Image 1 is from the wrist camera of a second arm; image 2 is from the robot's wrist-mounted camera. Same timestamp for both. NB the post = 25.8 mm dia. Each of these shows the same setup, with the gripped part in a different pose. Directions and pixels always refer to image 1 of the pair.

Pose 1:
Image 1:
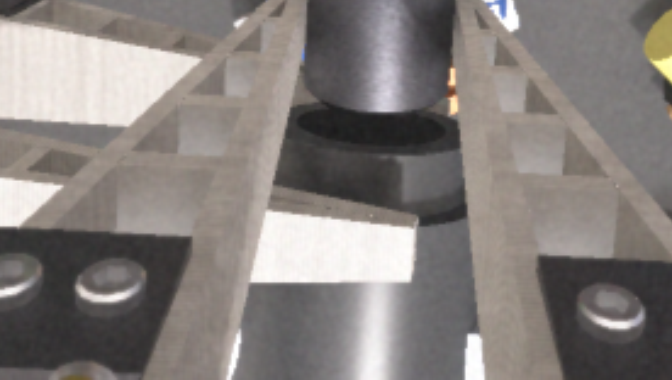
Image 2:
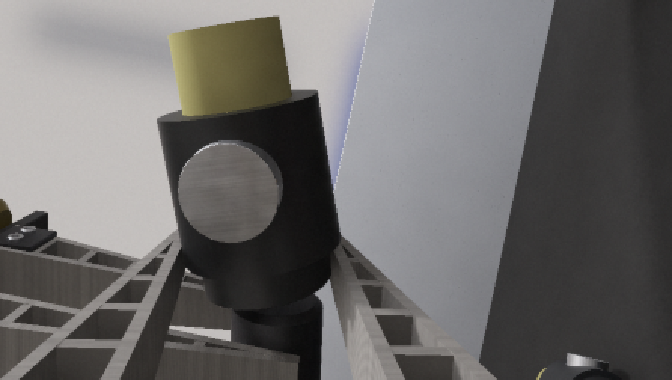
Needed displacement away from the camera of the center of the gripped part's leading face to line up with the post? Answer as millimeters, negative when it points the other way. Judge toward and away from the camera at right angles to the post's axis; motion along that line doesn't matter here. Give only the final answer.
+3
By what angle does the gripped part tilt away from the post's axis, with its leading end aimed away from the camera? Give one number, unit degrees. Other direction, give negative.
+11
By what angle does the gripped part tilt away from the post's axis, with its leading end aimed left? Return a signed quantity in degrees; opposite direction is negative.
-1

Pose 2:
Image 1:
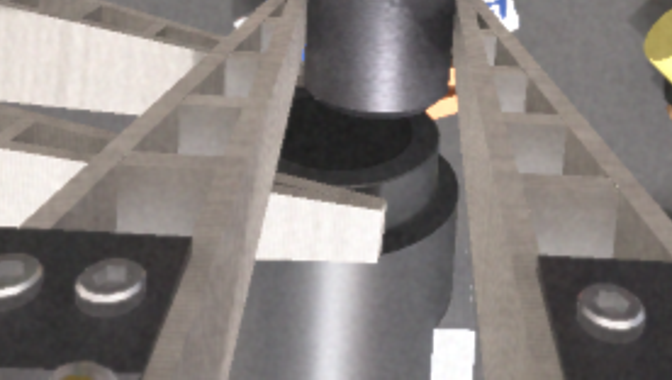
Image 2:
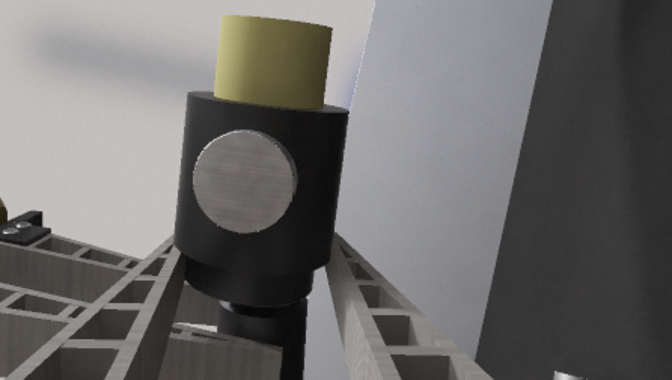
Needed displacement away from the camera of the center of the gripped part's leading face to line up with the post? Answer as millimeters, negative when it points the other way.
+3
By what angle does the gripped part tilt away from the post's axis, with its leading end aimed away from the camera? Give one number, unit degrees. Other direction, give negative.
-4
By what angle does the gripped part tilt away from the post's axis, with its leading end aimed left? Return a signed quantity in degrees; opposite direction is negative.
+1
